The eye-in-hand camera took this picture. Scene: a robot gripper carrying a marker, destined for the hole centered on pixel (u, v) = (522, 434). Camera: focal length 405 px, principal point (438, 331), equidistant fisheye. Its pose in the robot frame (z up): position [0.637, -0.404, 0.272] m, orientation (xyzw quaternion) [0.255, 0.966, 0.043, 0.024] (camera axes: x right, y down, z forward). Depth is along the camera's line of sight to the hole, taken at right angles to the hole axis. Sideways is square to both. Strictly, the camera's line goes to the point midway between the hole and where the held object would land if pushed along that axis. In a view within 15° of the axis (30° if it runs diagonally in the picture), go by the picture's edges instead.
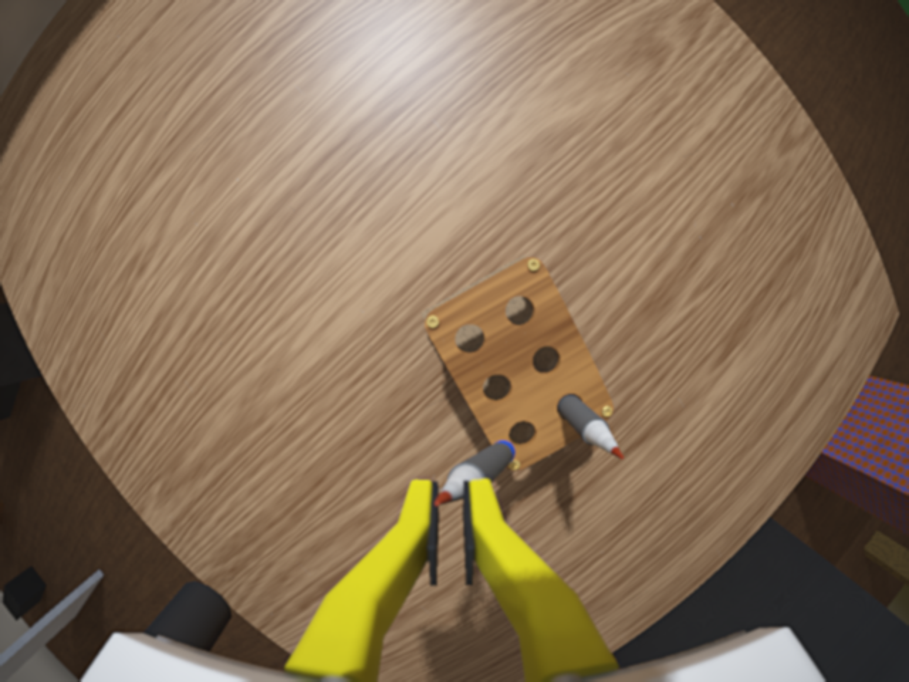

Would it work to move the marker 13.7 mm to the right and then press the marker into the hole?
No. Swing the marker's back end 9.3° to the right and 20.6° further from the camera, pivoting on its leading end. Then make that move, and slide it straight in.

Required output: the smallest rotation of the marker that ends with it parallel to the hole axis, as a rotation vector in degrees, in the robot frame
[-21, -7, 0]

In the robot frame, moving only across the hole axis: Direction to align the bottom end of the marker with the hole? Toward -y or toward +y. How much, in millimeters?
+y, 0.9 mm

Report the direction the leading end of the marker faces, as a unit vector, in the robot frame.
[-0.13, 0.36, -0.92]

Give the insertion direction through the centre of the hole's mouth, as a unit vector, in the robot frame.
[0.00, 0.00, -1.00]
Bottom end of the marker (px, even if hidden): (503, 452)
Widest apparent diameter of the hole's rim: 28 px
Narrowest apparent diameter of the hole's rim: 26 px
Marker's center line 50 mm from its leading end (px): (484, 467)
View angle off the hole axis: 22.6°
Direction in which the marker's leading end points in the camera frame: [0.31, 0.16, 0.94]
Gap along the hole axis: 11.7 mm
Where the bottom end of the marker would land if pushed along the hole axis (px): (500, 444)
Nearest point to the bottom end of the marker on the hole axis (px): (526, 441)
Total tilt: 22.5°
